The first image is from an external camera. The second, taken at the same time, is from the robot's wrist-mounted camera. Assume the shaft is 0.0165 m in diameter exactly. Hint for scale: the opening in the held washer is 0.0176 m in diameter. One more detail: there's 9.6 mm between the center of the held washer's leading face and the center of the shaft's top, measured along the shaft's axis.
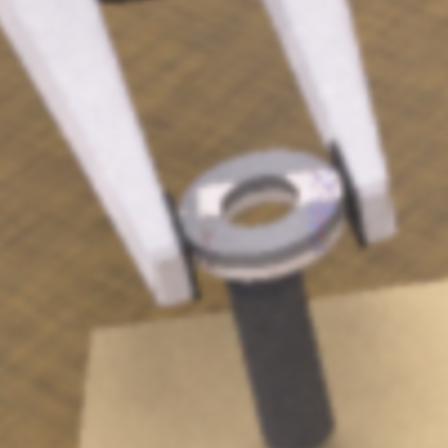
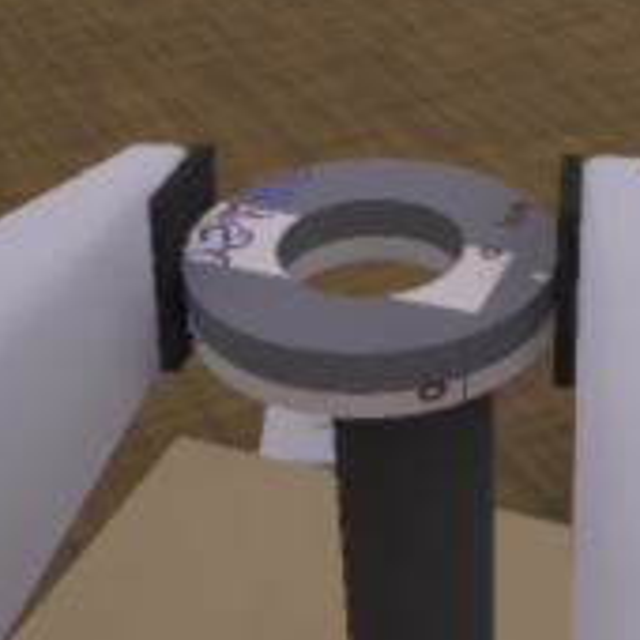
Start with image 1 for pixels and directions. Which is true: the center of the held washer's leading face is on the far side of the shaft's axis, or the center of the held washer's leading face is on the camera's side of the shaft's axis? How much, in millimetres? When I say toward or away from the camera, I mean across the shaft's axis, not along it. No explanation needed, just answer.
Far side, 3 mm
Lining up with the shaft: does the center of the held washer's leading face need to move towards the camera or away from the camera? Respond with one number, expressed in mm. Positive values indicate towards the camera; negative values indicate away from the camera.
3
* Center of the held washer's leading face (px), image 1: (265, 226)
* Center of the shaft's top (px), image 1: (263, 274)
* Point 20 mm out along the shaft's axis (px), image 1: (245, 200)
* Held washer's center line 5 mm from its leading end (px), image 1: (261, 208)
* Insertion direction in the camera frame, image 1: [0.14, 0.85, 0.50]
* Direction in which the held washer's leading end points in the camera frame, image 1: [0.14, 0.85, 0.50]
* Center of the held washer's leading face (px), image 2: (373, 308)
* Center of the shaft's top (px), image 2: (411, 374)
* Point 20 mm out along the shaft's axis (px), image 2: (405, 199)
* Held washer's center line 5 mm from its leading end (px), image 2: (371, 263)
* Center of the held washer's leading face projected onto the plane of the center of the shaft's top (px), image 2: (378, 390)
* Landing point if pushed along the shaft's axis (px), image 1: (273, 262)
